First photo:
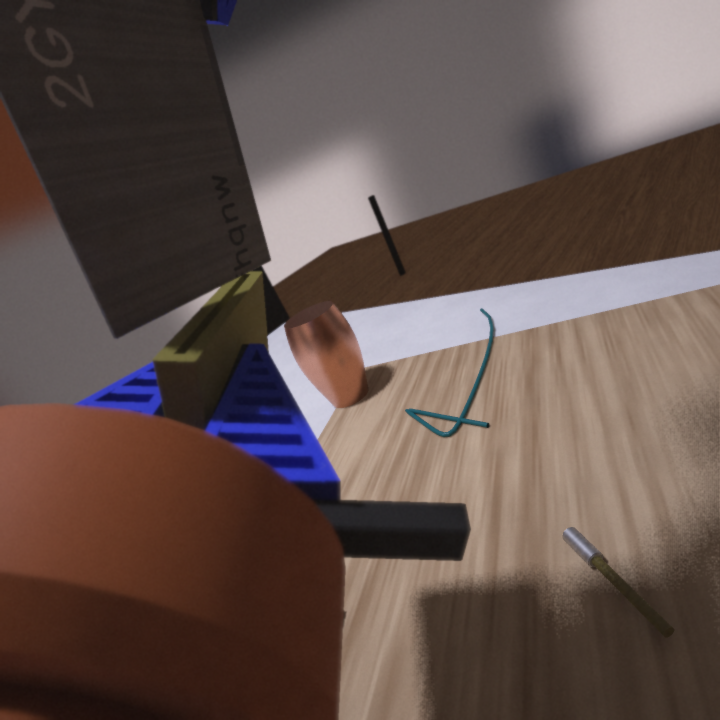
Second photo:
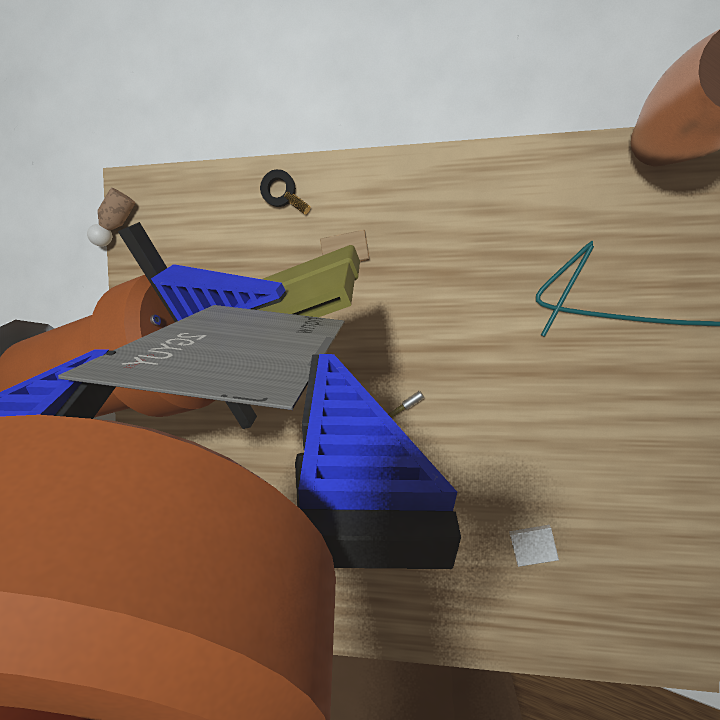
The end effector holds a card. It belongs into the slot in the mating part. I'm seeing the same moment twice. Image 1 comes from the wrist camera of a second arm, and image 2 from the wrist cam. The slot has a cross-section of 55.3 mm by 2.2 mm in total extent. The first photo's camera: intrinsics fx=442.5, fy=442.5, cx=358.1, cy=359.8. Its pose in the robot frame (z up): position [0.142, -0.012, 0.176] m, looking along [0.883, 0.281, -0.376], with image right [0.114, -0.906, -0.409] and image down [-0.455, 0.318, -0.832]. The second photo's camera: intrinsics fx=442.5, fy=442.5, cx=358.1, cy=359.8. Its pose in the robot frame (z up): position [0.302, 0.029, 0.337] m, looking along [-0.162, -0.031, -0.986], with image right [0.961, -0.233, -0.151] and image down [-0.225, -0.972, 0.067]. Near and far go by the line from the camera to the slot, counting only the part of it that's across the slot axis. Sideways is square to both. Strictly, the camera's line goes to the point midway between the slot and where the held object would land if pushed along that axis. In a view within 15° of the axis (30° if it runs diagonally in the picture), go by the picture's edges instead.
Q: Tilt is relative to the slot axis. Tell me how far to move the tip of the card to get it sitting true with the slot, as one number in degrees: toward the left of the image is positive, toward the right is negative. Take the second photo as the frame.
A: 8°
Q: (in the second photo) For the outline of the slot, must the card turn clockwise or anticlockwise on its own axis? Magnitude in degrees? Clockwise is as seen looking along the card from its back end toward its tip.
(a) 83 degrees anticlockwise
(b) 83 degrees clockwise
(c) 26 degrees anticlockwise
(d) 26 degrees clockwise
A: c
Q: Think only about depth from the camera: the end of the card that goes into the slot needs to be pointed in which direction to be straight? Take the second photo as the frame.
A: Toward the camera
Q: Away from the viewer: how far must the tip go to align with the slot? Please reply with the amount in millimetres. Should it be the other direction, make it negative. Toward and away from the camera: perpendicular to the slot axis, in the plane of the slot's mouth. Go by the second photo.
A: 4
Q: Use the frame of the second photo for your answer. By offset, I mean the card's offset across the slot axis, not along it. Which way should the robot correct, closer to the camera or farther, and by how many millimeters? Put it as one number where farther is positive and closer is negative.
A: +4 mm
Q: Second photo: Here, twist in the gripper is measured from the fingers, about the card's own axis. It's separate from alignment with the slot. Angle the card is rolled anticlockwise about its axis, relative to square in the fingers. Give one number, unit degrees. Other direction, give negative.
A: -4
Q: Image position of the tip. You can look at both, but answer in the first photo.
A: (206, 293)
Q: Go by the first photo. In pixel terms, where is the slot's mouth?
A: (220, 305)
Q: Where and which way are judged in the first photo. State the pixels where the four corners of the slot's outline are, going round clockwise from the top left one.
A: (243, 274), (250, 274), (185, 353), (174, 353)
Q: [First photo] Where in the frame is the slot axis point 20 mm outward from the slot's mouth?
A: (209, 224)
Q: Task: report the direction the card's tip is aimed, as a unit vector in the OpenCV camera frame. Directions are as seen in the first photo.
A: [0.18, 0.88, 0.44]
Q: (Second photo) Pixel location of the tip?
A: (278, 313)
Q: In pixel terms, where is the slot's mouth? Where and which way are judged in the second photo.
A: (279, 321)
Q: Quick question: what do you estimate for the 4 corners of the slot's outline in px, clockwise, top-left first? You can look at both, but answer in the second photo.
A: (220, 339), (339, 296), (341, 301), (223, 344)
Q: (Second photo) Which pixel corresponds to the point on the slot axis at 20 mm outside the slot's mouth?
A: (268, 342)
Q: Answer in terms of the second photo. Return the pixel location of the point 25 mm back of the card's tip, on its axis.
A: (259, 328)
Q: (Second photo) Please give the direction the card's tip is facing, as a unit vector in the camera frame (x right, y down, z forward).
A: [0.10, -0.30, 0.95]
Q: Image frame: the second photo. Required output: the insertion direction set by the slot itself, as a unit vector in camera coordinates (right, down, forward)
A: [0.04, -0.48, 0.88]
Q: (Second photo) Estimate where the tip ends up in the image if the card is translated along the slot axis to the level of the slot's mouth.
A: (279, 311)
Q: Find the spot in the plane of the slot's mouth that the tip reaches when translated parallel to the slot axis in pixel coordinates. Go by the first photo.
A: (208, 301)
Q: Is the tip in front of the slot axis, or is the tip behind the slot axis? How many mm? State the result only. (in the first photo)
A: 3 mm behind
